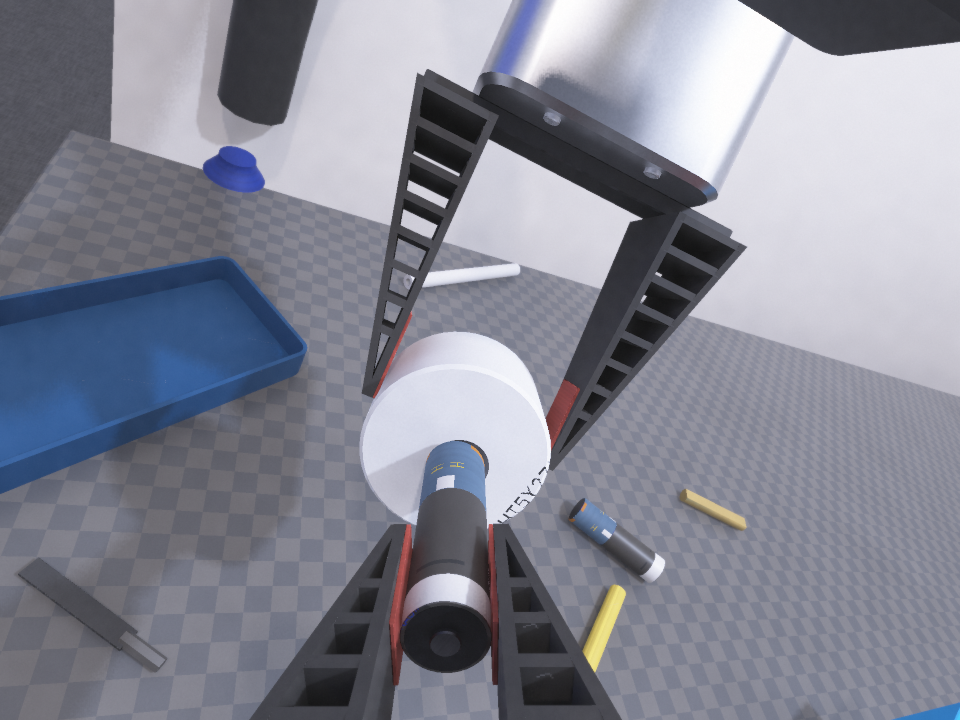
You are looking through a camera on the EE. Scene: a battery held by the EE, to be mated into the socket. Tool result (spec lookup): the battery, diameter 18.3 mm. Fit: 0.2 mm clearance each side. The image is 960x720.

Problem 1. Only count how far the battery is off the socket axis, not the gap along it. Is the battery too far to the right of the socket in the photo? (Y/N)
N

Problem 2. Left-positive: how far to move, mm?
-1.4 mm

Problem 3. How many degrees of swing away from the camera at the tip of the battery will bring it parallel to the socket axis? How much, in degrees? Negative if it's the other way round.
0

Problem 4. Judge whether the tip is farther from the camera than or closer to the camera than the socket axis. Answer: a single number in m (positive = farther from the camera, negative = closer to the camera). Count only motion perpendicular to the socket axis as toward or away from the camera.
-0.0011

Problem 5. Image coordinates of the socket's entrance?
(459, 466)

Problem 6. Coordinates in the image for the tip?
(455, 466)

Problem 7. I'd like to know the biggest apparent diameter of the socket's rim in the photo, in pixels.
59 px

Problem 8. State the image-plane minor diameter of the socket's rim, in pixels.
52 px

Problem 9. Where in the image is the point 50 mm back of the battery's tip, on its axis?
(448, 584)

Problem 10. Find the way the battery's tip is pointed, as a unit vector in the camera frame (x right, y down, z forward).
[0.00, -0.32, 0.95]

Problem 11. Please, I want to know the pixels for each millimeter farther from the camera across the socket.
2.8

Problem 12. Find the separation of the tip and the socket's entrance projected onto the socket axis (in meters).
0.0021 m

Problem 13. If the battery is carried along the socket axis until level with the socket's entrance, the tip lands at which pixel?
(455, 463)
